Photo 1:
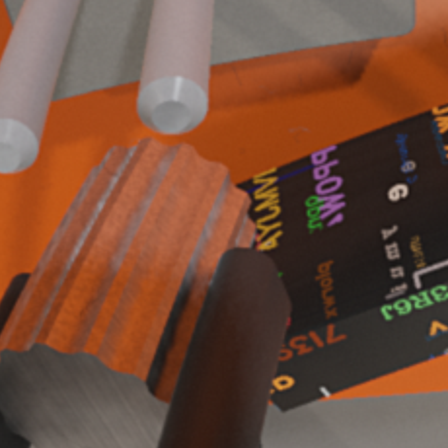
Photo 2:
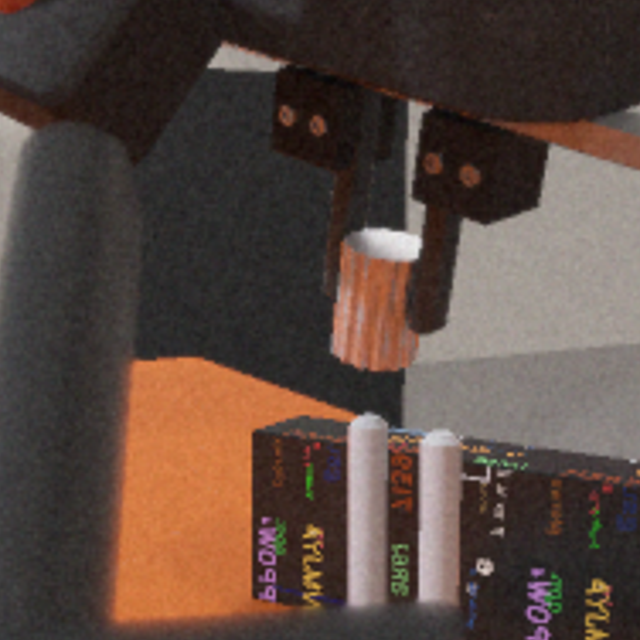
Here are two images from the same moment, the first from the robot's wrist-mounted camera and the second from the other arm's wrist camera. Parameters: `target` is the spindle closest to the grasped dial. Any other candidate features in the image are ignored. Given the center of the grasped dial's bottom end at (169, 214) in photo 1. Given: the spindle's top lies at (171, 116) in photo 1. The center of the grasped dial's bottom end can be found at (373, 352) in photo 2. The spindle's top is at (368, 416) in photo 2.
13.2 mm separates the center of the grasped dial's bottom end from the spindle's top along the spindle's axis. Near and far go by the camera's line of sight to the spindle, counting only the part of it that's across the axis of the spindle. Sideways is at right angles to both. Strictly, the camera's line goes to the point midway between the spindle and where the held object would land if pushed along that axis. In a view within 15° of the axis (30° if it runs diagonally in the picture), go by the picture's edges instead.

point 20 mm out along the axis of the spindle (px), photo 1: (163, 259)
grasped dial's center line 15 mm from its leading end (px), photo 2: (382, 284)
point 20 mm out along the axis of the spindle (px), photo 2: (369, 319)
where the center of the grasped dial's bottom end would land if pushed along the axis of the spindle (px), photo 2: (373, 415)
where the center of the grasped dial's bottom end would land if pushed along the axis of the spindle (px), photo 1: (174, 125)
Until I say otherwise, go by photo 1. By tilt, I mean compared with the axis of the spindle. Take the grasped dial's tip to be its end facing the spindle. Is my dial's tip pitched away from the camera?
Yes.
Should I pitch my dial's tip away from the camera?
No.
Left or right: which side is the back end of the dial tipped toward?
Left
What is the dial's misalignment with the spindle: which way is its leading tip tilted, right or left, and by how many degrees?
Right, 17 degrees
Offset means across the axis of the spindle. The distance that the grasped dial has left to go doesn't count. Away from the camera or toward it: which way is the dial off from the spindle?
away
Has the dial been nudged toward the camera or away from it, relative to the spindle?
Away from it
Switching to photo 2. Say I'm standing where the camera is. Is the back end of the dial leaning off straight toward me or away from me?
Toward
